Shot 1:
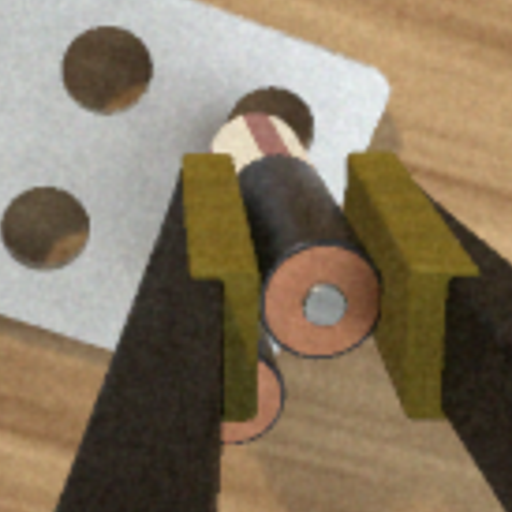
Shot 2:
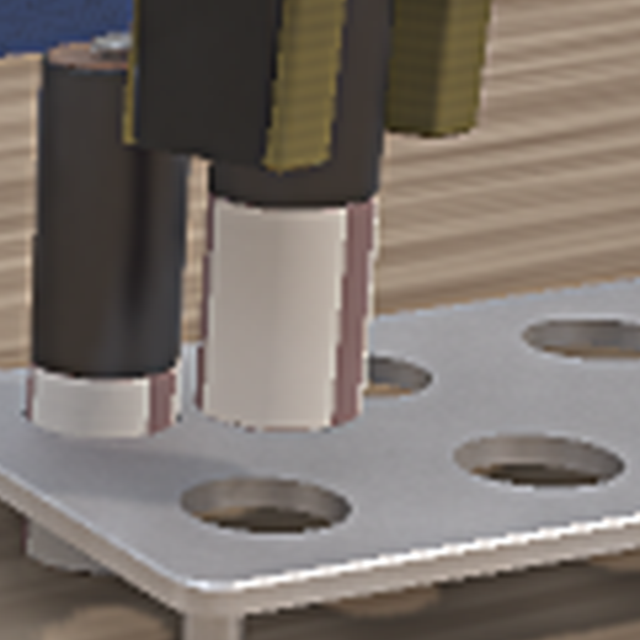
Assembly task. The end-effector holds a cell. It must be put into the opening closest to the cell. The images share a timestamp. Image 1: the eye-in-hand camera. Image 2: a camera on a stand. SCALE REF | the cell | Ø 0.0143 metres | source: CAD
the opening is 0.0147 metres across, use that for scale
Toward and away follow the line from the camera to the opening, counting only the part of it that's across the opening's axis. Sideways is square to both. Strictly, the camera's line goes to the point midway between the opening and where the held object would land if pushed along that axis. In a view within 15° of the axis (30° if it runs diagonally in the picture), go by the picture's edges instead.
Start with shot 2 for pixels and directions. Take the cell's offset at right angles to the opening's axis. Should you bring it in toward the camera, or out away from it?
In toward the camera
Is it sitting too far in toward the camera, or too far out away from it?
Too far out away from it
